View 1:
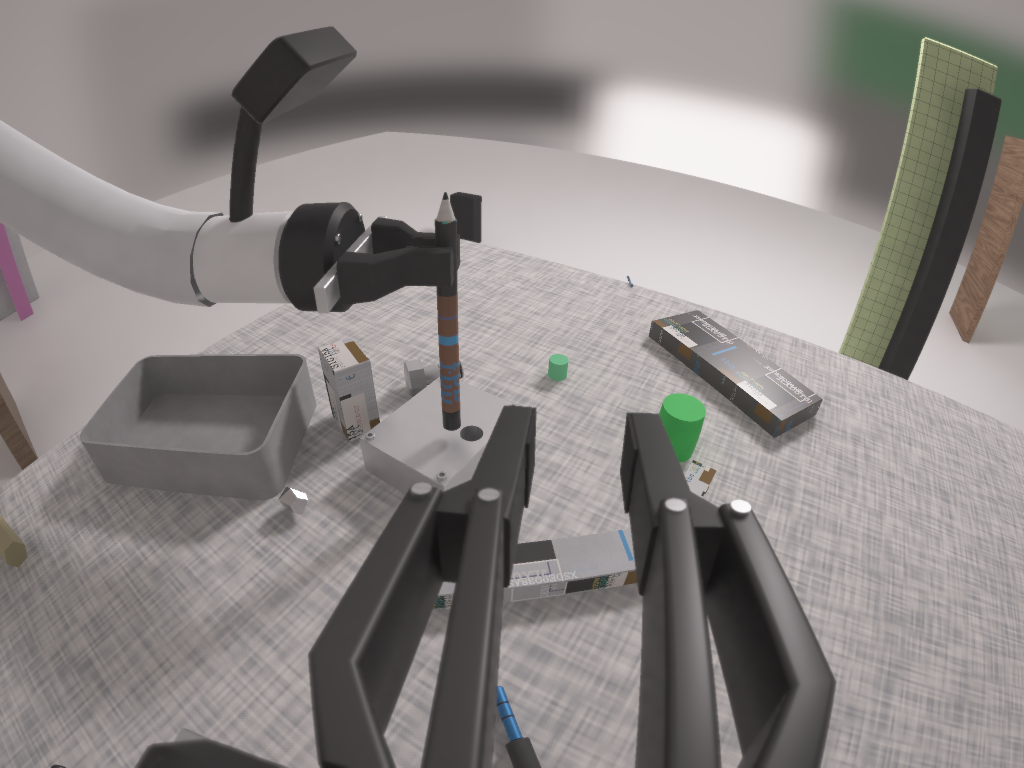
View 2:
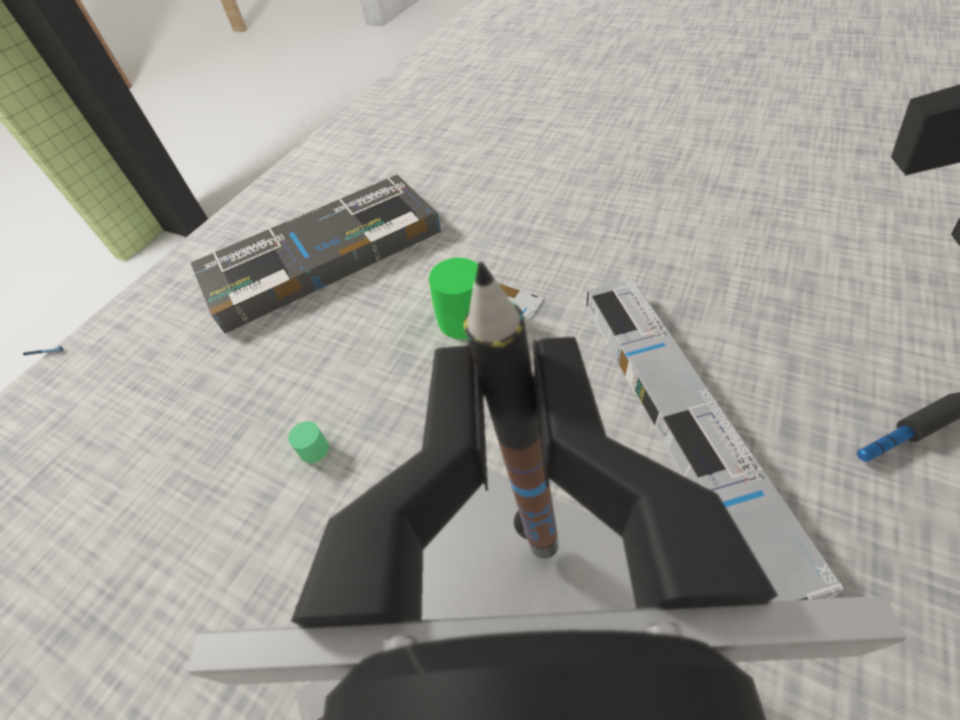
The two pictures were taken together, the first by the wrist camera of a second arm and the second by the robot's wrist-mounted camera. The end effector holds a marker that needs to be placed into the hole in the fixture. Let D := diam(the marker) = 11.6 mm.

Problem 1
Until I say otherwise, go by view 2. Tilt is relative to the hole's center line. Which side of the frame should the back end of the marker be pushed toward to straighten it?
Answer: Right
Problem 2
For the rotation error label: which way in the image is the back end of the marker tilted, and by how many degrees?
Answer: Left, 4°
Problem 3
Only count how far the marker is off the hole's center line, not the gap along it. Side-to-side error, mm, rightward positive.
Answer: 4.8 mm
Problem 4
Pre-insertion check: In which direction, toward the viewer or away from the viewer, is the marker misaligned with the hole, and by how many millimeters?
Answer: Toward the viewer, 11.6 mm
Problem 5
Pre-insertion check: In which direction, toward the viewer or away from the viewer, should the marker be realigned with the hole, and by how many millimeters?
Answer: Away from the viewer, 11.6 mm
